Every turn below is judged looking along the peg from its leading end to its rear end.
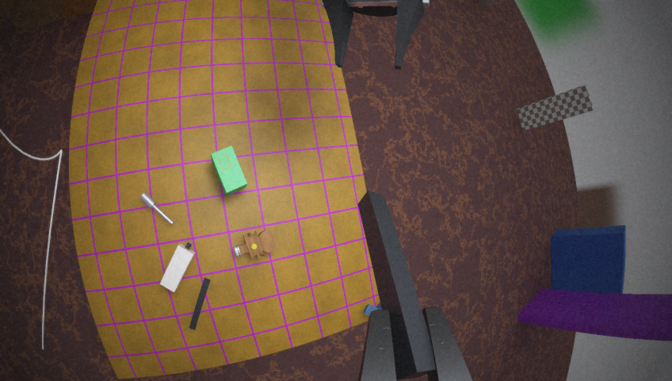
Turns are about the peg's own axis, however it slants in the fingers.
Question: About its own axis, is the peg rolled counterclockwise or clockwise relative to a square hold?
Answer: Counterclockwise
